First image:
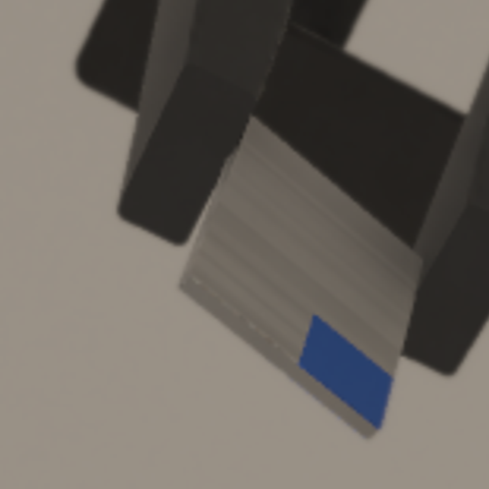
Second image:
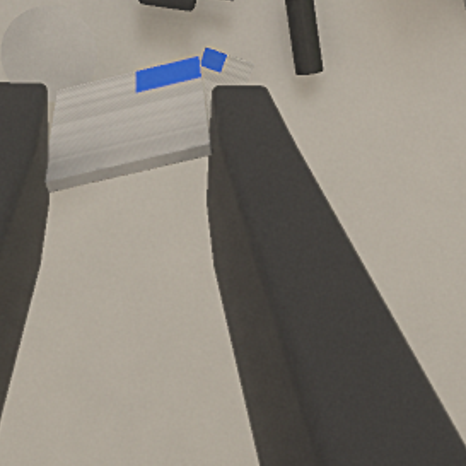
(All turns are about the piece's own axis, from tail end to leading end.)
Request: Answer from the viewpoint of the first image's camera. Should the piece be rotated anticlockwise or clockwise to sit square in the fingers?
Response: Anticlockwise

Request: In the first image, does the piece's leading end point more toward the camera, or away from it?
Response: Toward

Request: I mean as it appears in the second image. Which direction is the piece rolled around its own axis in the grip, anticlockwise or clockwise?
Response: Anticlockwise

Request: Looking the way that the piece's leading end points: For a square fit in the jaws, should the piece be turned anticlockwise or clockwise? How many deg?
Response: Clockwise, 16°

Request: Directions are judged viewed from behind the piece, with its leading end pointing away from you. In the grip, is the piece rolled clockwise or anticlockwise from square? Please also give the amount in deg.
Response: Anticlockwise, 16°
